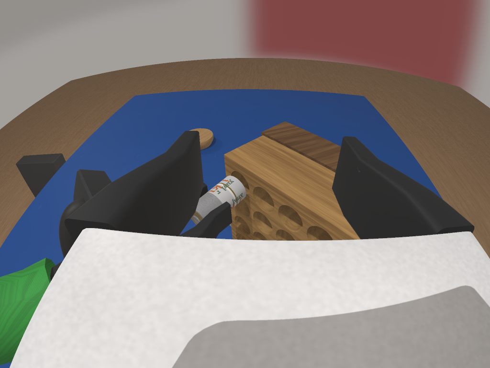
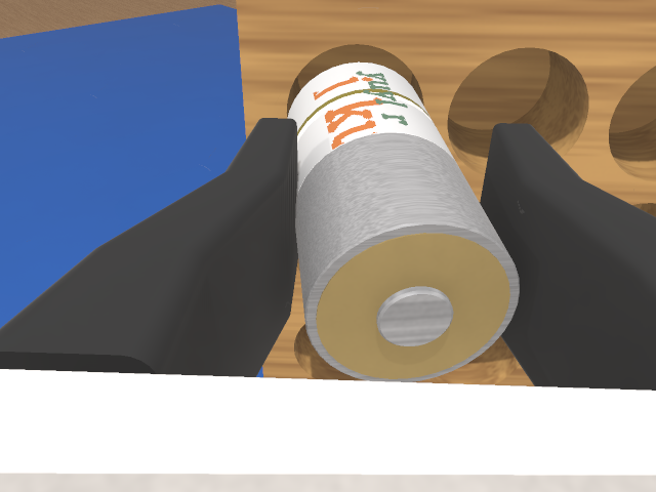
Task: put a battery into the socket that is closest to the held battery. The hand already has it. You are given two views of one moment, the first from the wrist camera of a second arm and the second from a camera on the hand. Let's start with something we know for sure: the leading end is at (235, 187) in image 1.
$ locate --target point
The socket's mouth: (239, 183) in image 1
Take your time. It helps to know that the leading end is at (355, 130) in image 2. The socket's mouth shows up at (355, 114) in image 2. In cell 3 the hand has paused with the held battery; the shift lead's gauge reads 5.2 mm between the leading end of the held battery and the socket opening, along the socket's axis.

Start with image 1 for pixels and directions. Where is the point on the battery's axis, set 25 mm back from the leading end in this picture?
(217, 202)

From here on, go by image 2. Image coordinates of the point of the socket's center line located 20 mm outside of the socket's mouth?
(355, 158)

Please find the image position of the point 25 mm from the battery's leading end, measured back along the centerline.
(377, 201)

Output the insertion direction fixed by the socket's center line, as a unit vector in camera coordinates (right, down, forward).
[0.03, -0.56, 0.83]

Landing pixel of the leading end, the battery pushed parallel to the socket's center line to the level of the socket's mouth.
(355, 119)

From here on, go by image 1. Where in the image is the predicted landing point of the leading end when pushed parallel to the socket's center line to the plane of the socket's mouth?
(240, 184)

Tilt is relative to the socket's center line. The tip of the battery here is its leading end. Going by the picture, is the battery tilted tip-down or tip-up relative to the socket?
tip-up

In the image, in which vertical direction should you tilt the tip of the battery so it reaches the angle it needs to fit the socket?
Down

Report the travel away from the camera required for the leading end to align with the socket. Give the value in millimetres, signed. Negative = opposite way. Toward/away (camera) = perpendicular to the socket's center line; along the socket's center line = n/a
-1

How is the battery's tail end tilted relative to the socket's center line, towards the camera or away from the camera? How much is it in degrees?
3 degrees towards

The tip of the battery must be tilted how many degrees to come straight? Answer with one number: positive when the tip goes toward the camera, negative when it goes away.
+3°
